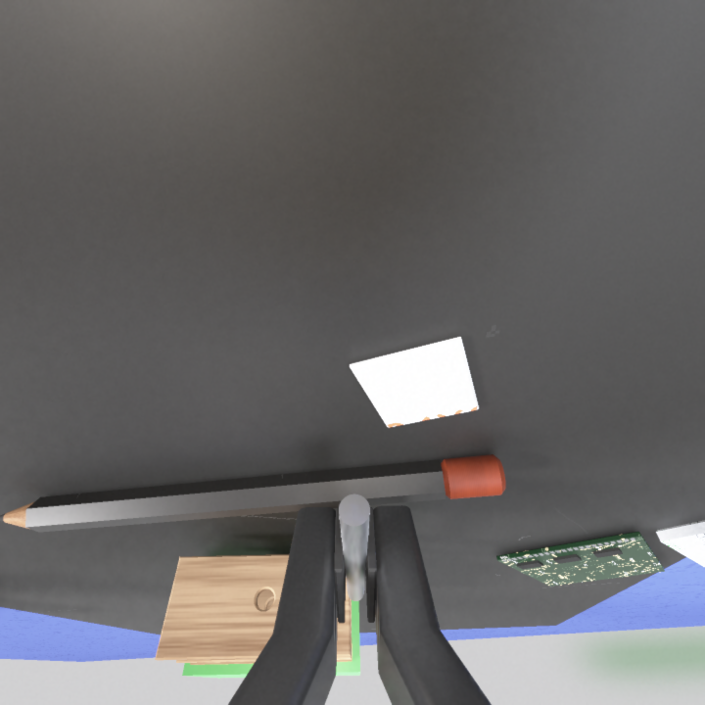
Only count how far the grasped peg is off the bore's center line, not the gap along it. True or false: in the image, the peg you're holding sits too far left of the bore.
False
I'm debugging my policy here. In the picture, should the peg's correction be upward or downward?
Downward
